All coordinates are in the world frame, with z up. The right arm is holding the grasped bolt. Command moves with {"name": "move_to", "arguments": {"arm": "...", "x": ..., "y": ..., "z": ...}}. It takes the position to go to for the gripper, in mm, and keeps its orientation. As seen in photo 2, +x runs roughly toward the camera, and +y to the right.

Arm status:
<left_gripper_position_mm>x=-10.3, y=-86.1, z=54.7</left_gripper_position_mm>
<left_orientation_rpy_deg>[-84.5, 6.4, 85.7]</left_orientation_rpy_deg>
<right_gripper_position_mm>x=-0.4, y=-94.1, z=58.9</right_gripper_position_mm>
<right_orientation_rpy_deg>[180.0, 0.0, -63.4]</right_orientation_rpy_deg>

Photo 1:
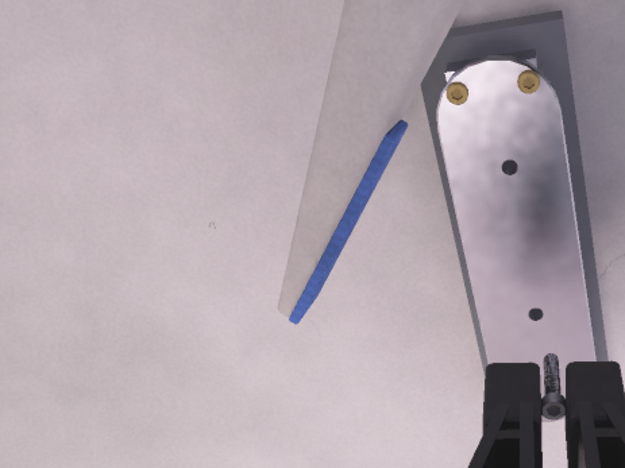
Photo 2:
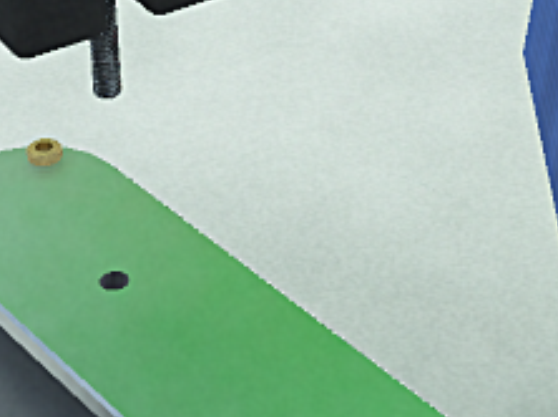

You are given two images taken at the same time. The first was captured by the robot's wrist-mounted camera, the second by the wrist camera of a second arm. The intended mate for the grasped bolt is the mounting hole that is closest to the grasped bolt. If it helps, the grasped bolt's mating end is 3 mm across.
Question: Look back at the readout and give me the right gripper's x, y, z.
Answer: x=-0.4, y=-94.1, z=58.9
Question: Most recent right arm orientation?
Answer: [180.0, 0.0, -63.4]
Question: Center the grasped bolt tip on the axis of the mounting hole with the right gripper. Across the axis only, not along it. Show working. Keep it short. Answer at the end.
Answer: Now at x=-0.4, y=-94.1, z=58.9
Move by x=-7.6, y=-1.0, z=0.0
x: -0.4 - 7.6 = -8.0
y: -94.1 - 1.0 = -95.1
z: 58.9 + 0.0 = 58.9
Answer: {"name": "move_to", "arguments": {"arm": "right", "x": -8.0, "y": -95.1, "z": 58.9}}
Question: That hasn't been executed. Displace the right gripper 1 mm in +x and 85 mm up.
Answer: {"name": "move_to", "arguments": {"arm": "right", "x": 0.6, "y": -94.1, "z": 143.9}}
